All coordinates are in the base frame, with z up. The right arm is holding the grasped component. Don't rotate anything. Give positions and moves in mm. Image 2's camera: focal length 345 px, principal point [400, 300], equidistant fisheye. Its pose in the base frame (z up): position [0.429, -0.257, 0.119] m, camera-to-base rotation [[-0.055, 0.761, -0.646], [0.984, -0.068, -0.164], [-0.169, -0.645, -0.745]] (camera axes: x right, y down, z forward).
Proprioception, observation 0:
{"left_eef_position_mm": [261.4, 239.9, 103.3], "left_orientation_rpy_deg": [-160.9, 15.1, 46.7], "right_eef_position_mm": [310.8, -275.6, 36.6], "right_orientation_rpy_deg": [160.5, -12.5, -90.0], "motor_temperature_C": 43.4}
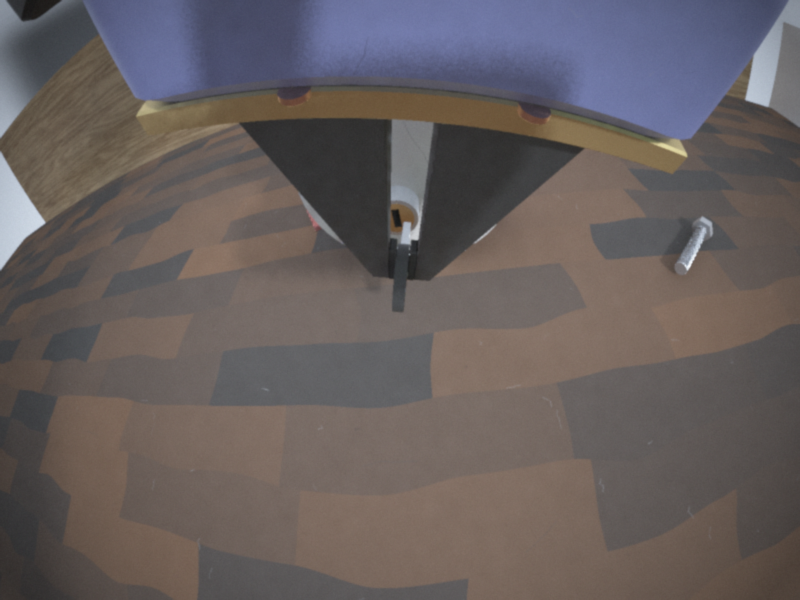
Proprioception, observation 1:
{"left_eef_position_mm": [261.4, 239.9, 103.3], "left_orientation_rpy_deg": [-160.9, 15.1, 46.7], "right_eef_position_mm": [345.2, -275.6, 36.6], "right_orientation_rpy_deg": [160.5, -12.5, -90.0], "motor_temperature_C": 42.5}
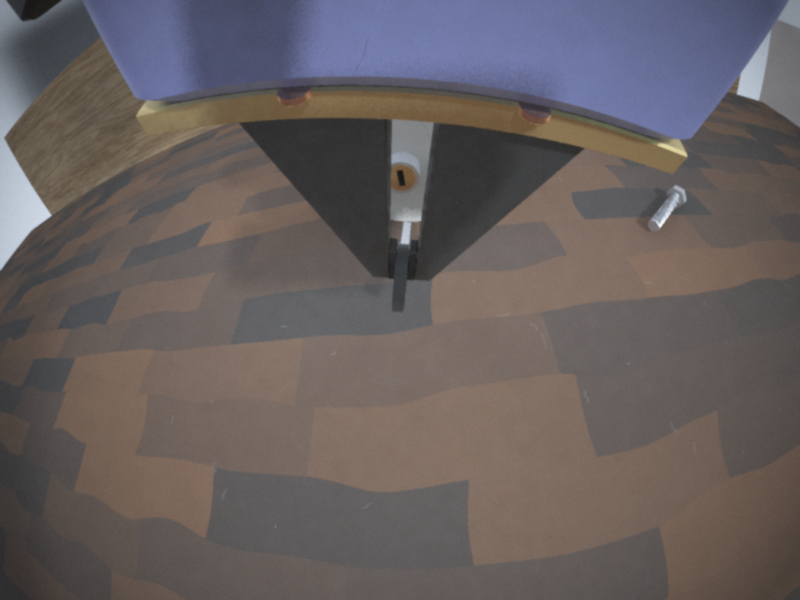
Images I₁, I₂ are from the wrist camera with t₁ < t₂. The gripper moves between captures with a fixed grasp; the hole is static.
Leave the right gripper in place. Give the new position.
[345.2, -275.6, 36.6]
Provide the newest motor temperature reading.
42.5 C
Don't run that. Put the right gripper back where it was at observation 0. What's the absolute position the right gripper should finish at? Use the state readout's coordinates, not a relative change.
[310.8, -275.6, 36.6]
